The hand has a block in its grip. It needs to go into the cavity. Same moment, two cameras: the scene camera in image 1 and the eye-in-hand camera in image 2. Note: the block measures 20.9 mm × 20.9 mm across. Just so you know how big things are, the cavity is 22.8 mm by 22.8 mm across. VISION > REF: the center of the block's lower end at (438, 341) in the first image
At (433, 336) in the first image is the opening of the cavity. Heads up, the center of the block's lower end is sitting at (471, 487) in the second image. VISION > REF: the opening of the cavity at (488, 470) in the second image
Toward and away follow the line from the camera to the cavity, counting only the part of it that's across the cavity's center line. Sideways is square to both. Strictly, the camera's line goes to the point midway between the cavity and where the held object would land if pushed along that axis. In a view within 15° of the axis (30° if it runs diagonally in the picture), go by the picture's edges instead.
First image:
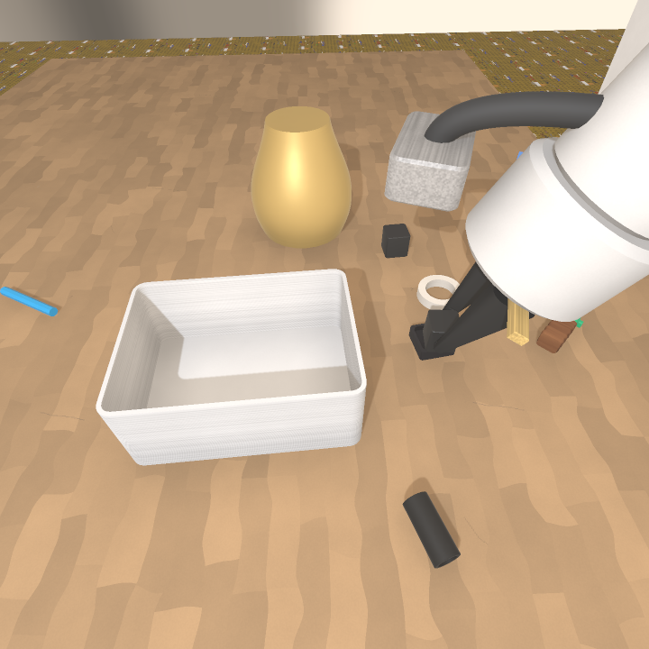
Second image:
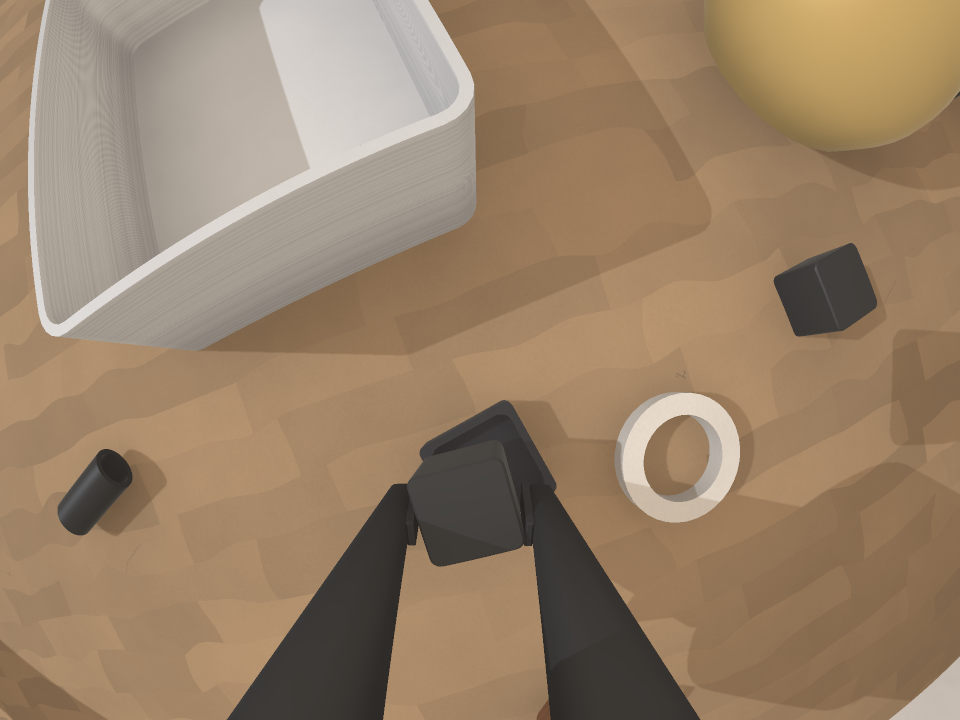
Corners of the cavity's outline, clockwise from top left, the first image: (412, 327), (441, 322), (454, 345), (423, 350)
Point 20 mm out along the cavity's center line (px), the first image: (438, 317)
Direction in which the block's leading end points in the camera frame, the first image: [-0.01, 0.66, 0.75]
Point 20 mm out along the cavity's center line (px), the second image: (490, 488)
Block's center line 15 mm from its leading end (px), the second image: (468, 504)
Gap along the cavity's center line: 0.7 mm
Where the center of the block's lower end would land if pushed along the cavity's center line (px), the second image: (471, 486)
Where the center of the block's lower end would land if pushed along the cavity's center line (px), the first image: (438, 341)

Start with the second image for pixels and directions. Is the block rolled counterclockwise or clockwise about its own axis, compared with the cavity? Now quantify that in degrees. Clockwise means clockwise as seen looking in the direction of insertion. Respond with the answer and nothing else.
Clockwise, 14 degrees

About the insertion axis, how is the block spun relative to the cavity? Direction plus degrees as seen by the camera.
CW 14°

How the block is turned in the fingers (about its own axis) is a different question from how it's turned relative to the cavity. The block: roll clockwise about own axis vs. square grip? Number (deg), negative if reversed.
-15

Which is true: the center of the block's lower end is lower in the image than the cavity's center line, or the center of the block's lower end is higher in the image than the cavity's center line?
Lower

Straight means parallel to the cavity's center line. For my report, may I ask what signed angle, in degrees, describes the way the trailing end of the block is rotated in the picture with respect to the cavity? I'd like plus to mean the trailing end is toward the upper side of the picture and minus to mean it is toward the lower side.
-2°

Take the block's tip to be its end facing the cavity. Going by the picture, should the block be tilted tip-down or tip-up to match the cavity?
tip-down

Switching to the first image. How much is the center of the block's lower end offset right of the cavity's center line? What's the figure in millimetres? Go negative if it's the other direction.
4.4

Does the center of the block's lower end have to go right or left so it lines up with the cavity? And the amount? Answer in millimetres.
Left, 4.4 mm
